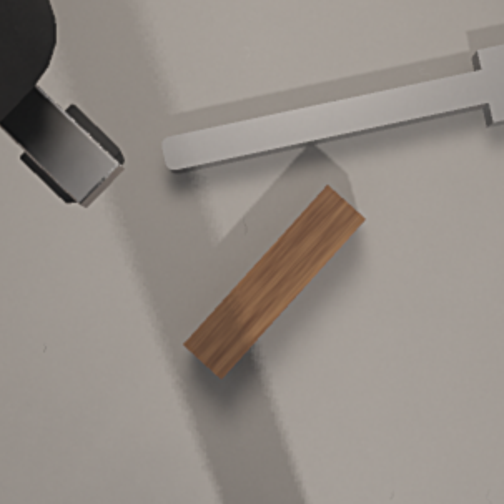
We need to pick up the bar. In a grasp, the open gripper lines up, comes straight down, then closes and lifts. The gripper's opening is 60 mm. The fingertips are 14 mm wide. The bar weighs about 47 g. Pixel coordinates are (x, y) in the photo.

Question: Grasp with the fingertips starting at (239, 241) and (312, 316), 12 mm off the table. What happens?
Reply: It's held firmly, and lifts cleanly.
